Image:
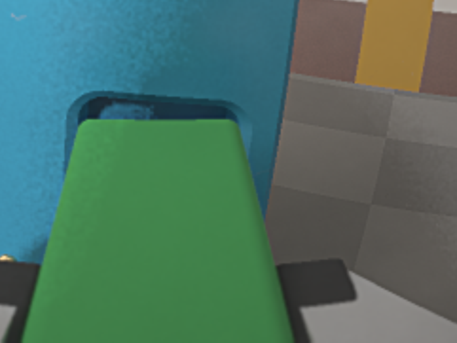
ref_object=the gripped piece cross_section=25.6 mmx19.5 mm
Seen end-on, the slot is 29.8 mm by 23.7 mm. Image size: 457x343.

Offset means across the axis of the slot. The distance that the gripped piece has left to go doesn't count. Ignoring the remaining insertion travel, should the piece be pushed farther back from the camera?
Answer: Yes.
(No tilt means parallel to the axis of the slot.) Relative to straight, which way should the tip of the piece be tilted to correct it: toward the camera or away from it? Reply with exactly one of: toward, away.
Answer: away
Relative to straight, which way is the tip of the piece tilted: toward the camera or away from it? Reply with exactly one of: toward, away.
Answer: toward
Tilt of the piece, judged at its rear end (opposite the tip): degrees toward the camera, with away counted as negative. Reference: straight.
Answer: -5.7°
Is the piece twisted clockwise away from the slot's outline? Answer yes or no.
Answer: No
